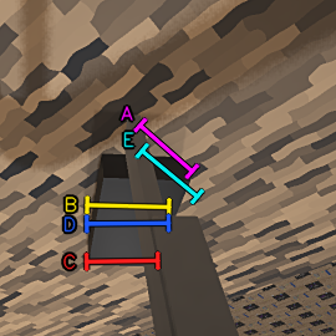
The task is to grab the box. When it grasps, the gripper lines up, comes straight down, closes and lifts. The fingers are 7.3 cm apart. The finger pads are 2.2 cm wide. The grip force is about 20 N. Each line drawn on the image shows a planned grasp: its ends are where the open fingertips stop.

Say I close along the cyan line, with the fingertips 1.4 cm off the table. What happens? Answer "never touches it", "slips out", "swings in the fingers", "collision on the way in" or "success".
slips out
